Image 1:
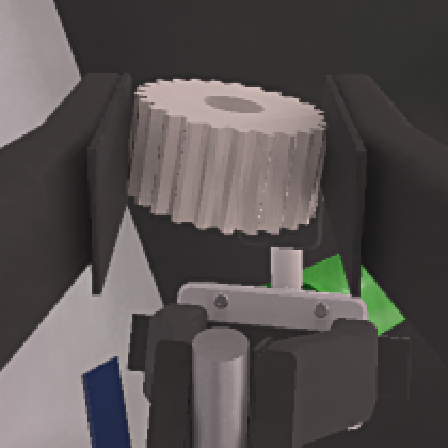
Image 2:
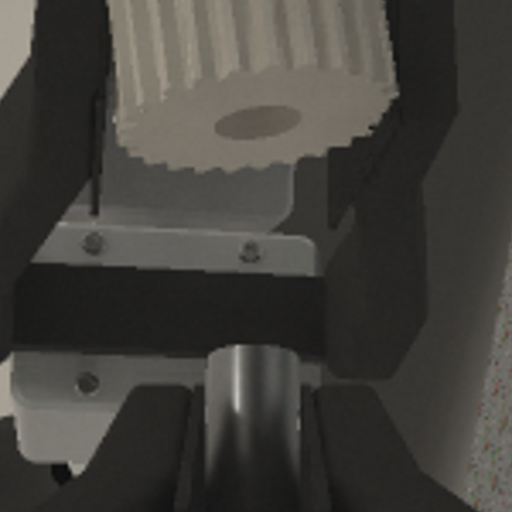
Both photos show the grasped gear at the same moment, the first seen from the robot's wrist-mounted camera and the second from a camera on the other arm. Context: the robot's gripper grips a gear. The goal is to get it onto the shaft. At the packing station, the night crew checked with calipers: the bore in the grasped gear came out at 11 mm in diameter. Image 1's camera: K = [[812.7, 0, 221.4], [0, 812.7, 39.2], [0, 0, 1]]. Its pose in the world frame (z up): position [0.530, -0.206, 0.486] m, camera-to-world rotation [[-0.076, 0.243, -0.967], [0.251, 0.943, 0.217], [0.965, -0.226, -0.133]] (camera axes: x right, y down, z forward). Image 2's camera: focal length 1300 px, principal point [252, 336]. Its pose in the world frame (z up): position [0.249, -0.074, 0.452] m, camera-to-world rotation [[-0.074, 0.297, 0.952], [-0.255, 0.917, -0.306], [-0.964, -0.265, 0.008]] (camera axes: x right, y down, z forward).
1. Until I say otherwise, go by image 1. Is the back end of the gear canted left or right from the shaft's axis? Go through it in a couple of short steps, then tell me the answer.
Leading end at [219, 193]
10 mm back along its center line: [227, 141]
If it were straight, that would be at [219, 142]
The difference has a component of 8.2 px right
At about 5.58 px/mm, that's 8.2 / 5.58 = 1.5 mm
Its back end leans asin(1.5 / 10) = 9° that way, so its leading end points left
Answer: Right

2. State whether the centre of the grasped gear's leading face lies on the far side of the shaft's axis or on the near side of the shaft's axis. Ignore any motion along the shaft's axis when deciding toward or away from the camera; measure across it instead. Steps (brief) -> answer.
Image 1: leading end at [219, 193], shaft at [220, 343]
Image 2: leading end at [258, 123], shaft at [252, 357]
Let g be the gap along the axis, d the offset away from image 1's camera, and s the offset to the right in image 1
s ≈ -0.4 mm
In image 1 it looks 25.5 mm out along the axis: 0.82 g + 0.57 d = 25.5
In image 2 it looks 29.0 mm out along the axis: 0.96 g + 0.28 d + 0.04 s = 29.0
Solving: g = 29.6 mm, d = 2.2 mm
Answer: Far side

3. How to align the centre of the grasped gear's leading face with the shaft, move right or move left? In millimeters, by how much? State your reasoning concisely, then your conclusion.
Leading end at [219, 193], shaft at [220, 343]
Gap along the axis ≈ 29.6 mm
Pushed straight on, it lands at [218, 337]
Its miss has a component of 2.1 px left
Scale that way ≈ 5.28 px/mm
Offset = 2.1 / 5.28 = 0.4 mm
Answer: Right, 0.4 mm

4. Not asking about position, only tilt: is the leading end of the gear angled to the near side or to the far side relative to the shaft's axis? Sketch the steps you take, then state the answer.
If it were straight, the gear would be seen about 65° from end-on
It's seen about 70° from end-on
Its back end leans 70 - 65 = 5° to the far side, so its leading end points to the near side
Answer: Near side
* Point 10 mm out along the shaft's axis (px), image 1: [220, 296]
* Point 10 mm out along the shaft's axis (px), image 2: [252, 278]
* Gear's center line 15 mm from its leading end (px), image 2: [242, 11]
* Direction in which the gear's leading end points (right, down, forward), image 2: [0.13, 0.97, -0.20]
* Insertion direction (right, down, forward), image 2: [0.00, 0.95, -0.30]
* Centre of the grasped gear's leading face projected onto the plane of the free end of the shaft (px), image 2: [258, 353]

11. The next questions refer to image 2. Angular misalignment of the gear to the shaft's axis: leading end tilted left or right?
Right

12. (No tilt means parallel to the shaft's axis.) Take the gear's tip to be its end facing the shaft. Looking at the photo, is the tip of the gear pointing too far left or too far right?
It's pointing too far right.

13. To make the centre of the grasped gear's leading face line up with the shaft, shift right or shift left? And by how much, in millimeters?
Left, 0.7 mm

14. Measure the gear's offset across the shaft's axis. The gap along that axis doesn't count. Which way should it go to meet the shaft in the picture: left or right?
Left

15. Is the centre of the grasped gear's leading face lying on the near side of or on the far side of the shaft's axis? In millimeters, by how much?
Near side, 1.9 mm

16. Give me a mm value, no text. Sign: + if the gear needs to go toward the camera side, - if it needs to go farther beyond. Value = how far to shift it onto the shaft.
-1.9
